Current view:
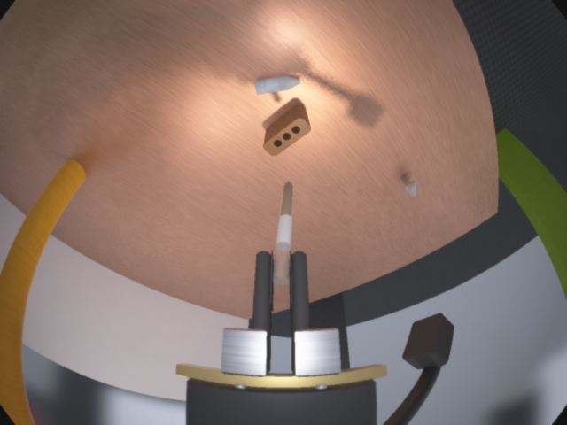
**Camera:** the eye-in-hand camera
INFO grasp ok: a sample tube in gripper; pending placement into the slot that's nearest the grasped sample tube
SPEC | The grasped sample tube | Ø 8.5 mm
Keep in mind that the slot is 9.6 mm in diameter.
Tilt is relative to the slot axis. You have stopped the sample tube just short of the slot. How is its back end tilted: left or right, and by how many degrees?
Left, 3.5°
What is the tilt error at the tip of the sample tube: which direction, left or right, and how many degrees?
Right, 3.5°
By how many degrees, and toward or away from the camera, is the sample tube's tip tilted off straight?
7.7 degrees, away from the camera.
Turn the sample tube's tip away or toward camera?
toward
